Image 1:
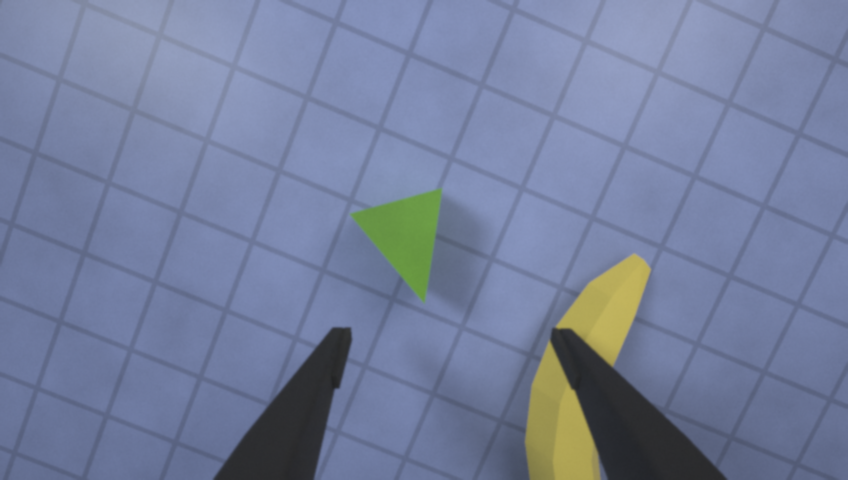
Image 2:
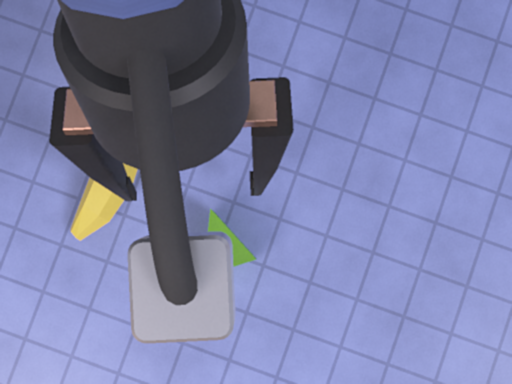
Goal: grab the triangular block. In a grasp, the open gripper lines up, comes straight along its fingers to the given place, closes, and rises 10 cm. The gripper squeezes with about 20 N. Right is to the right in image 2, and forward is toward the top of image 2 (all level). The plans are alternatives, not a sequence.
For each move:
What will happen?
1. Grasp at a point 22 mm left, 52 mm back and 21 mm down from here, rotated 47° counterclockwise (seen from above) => The fingers miss it, and close on air.
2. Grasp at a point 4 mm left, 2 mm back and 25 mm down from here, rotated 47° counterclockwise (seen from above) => The fingers miss it, and close on air.
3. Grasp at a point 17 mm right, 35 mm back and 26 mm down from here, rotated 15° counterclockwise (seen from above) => It's held firmly, and lifts cleanly.
